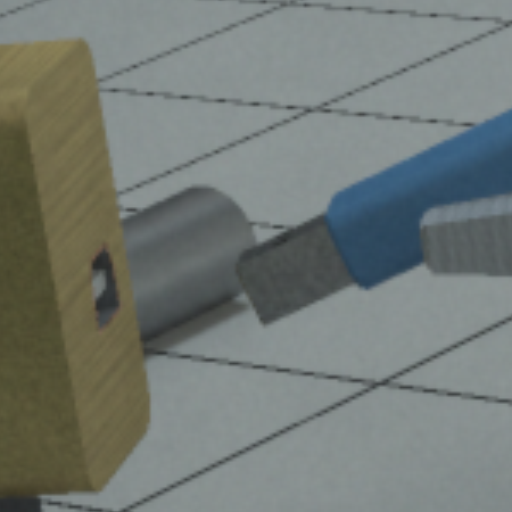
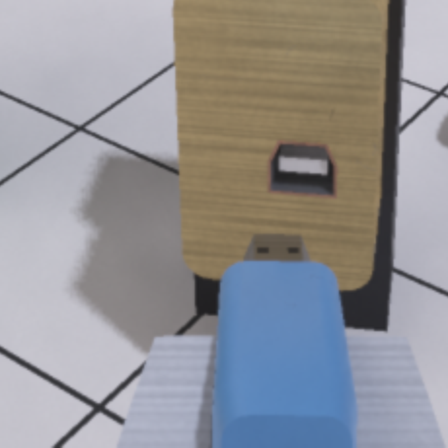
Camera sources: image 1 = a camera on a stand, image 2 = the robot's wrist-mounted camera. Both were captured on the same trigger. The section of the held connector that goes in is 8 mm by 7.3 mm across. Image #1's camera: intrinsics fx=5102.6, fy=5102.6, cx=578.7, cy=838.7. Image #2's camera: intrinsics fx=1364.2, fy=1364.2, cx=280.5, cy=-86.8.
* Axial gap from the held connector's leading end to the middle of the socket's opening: 17.5 mm
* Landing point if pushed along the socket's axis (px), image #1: (103, 298)
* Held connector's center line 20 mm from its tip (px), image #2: (280, 331)
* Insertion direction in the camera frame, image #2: [0.13, -0.43, 0.89]
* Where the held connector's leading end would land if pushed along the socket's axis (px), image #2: (294, 175)
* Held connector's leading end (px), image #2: (276, 262)
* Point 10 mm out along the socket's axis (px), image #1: (188, 280)

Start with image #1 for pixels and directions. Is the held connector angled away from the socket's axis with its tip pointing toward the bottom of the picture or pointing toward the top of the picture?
Down

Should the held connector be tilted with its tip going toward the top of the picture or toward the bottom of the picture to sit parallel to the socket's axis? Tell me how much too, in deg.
21° up
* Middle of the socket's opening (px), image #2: (302, 169)
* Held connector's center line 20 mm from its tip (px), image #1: (410, 213)
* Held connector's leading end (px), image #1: (252, 288)
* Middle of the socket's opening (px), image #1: (104, 286)
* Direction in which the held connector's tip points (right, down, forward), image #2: [-0.02, -0.11, 0.99]

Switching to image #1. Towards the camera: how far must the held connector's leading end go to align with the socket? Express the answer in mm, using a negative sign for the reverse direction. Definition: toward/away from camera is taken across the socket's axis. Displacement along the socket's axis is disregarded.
-0.7
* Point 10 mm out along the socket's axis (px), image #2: (293, 217)

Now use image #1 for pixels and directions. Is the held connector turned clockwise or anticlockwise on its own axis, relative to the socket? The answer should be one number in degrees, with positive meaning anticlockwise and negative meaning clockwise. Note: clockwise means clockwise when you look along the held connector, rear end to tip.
0

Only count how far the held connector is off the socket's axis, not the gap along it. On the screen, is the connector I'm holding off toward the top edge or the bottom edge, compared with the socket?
bottom
